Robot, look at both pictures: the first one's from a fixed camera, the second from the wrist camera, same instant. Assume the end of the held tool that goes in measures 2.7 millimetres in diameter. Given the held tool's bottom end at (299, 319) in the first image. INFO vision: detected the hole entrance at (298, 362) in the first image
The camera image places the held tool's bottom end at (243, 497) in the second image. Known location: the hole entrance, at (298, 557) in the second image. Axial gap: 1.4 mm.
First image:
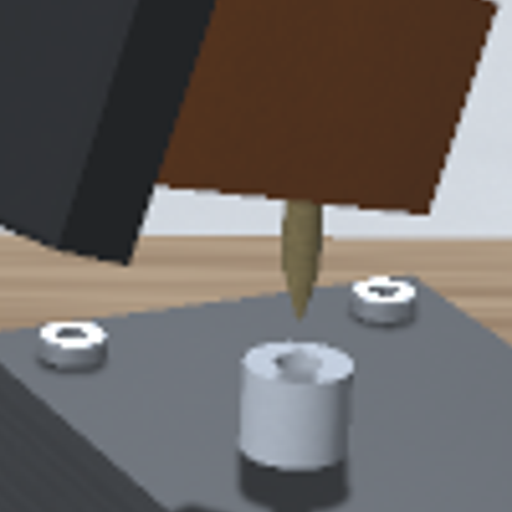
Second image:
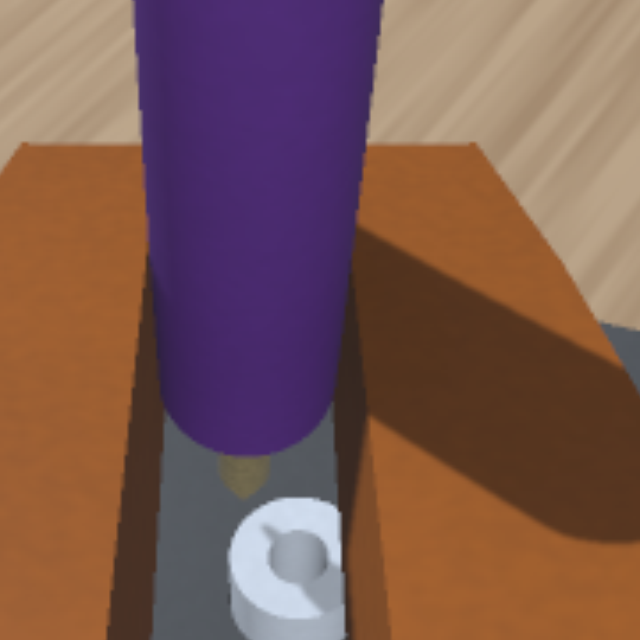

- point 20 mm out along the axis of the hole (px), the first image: (316, 80)
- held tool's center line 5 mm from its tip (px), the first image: (301, 252)
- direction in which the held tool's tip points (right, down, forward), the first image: [-0.05, 0.91, 0.42]
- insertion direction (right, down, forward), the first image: [-0.08, 0.93, 0.37]
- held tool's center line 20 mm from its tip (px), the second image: (248, 331)
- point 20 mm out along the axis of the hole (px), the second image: (309, 381)
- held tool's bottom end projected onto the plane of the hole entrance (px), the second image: (243, 507)
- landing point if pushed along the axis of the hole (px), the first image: (298, 338)
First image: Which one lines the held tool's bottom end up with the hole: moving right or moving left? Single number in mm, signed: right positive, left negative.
0.1
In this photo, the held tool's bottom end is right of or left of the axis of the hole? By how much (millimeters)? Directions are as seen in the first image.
0.1 mm left
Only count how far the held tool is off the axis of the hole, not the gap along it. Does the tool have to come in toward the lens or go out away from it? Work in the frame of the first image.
in
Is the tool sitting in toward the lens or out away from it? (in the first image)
out
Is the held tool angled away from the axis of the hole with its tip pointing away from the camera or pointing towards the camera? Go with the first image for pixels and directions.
away
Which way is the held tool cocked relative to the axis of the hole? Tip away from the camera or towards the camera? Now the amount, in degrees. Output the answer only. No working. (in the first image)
3.1° away
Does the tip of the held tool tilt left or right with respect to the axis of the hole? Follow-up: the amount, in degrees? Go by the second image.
0.9° left
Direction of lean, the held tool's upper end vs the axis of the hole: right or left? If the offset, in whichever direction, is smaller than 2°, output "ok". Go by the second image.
ok
